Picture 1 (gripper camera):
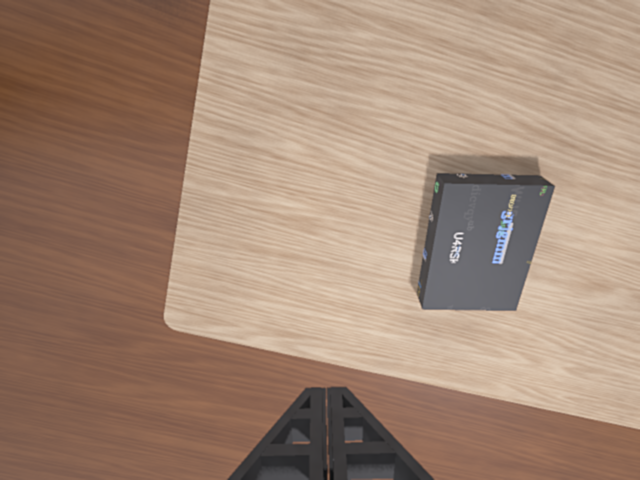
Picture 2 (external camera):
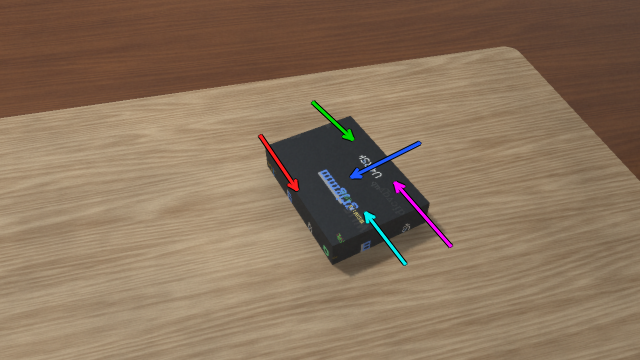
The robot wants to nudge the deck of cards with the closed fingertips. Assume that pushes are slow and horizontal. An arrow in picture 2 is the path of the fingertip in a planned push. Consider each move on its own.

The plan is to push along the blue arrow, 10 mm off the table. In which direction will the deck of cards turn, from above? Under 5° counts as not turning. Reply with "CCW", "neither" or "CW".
neither

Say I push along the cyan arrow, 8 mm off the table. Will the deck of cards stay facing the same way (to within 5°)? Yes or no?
Yes
